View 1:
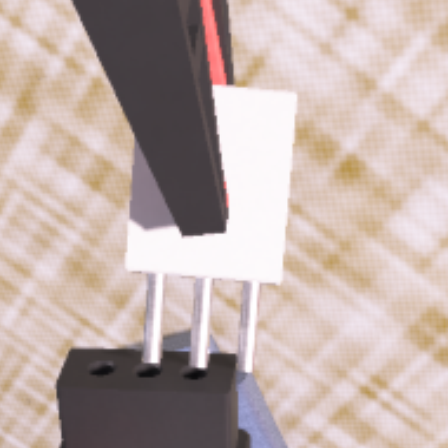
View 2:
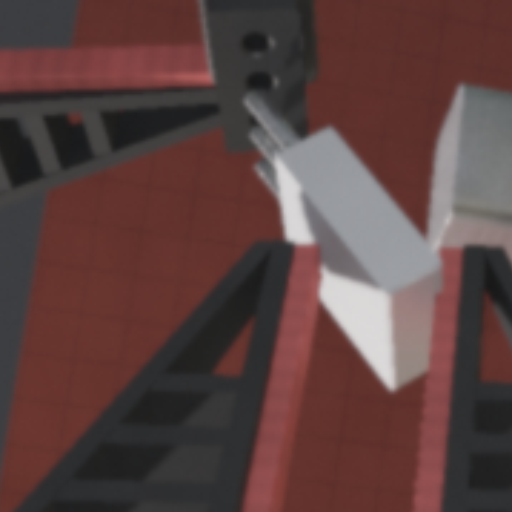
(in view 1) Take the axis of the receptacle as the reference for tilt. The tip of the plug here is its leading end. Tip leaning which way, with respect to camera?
Toward the camera.
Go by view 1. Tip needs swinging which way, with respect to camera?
Away from the camera.
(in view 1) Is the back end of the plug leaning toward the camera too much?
No
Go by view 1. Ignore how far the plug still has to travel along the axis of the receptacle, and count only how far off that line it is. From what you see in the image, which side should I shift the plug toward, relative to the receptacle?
The left
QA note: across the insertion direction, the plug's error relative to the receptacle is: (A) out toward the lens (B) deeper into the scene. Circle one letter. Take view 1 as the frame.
A
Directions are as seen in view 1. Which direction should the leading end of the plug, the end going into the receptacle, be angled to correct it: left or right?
right
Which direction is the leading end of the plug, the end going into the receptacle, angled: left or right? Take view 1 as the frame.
left
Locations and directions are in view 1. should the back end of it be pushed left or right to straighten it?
left
